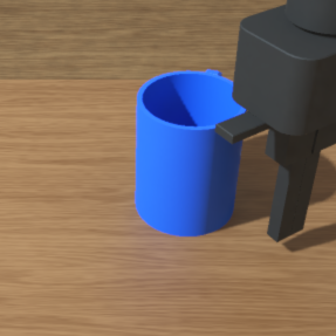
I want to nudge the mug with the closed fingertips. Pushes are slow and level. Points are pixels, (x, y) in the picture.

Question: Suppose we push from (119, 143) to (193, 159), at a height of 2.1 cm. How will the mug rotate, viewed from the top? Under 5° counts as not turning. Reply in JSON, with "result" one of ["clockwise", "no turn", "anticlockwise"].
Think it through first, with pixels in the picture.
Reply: In the picture, it goes mostly right.
The center of mass is at (189, 155). Projected to the push's height, it's at (188, 176).
The push's line passes above the center of mass.
Pushing right, above the center of mass, turns it clockwise.
Answer: {"result": "clockwise"}
